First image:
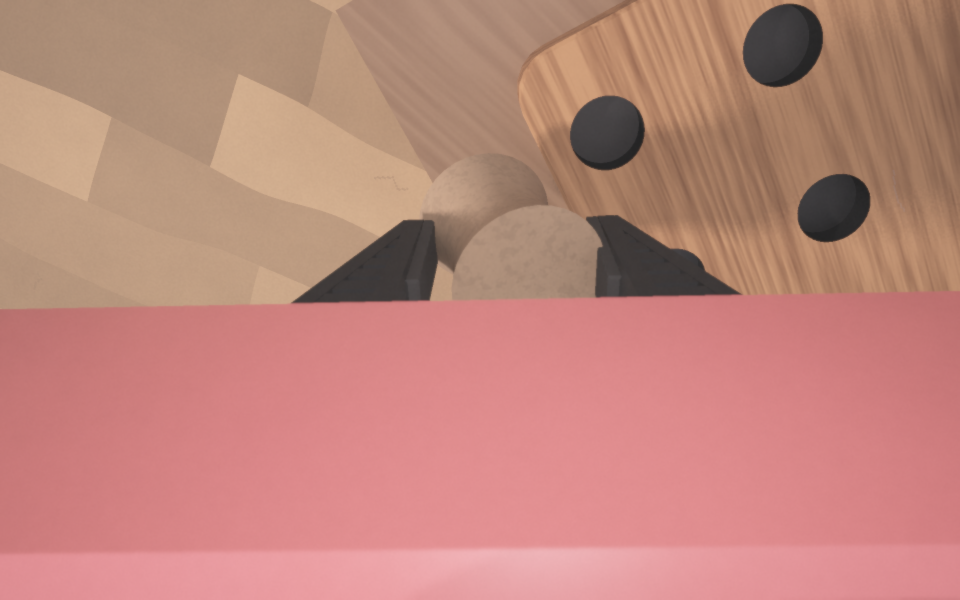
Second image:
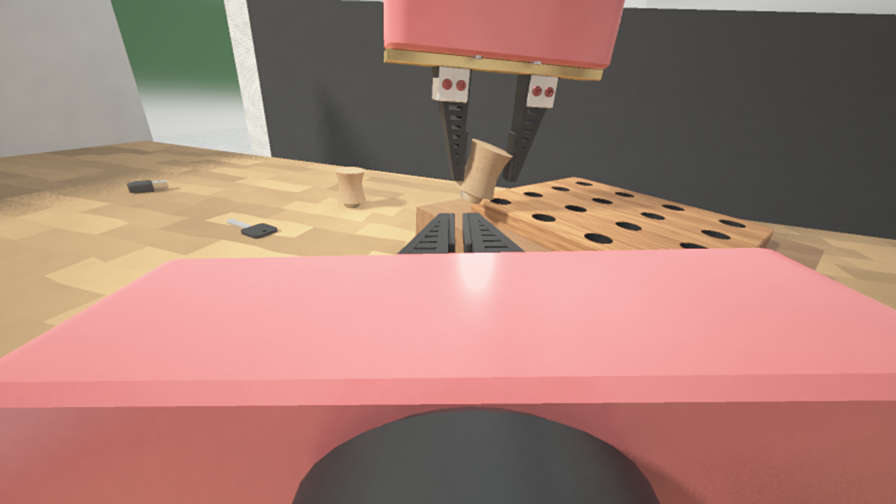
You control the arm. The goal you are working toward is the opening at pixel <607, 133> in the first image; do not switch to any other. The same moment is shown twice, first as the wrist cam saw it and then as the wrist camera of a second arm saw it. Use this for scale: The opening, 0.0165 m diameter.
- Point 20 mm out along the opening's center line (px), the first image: (622, 154)
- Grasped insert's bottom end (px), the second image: (470, 199)
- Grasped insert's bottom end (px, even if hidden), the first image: (476, 207)
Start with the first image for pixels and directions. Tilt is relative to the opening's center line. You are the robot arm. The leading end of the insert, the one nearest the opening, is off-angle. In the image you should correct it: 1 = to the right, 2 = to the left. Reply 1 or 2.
1
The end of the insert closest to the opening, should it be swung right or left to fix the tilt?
It should be swung right.
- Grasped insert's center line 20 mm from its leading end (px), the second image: (481, 172)
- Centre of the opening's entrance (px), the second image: (500, 201)
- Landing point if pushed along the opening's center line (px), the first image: (477, 198)
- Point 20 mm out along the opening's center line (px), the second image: (504, 175)
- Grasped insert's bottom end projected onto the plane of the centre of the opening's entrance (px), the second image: (469, 208)
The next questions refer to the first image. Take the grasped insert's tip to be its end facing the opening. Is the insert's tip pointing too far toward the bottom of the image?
No
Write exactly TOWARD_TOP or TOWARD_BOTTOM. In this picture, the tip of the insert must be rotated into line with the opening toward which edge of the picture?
TOWARD_BOTTOM
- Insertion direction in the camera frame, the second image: [-0.07, 0.89, 0.44]
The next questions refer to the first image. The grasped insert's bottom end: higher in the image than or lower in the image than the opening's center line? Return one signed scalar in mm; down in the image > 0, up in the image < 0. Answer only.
+15
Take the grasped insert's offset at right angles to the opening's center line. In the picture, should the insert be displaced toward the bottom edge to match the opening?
No
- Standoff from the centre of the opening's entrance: 6 mm
